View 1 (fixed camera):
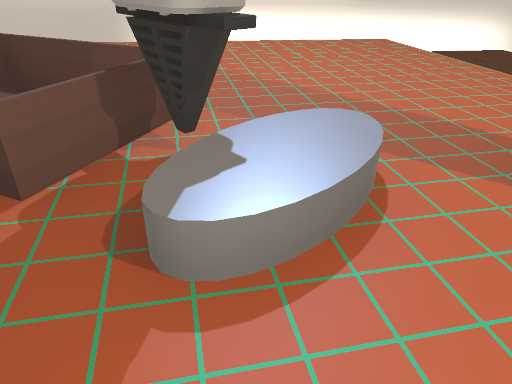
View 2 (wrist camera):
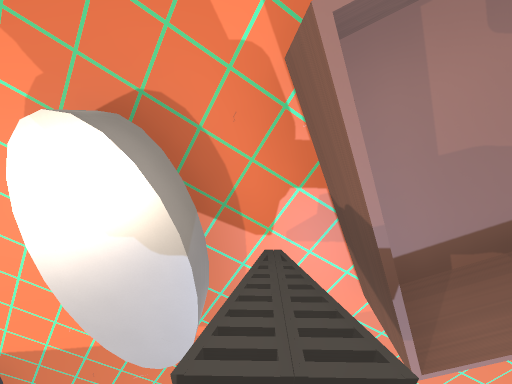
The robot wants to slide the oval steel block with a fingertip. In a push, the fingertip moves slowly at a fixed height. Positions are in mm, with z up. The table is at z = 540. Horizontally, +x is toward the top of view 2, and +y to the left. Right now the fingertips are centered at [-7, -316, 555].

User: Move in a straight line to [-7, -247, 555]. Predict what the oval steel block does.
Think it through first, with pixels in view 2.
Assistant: The push goes from [272, 254] to [155, 254].
In view 2, it goes mostly left.
The center of mass is at [132, 256].
The push's line passes through the center of mass.
Pushing left, through the center of mass, slides it with almost no turn.
Answer: It slides along with almost no turn.
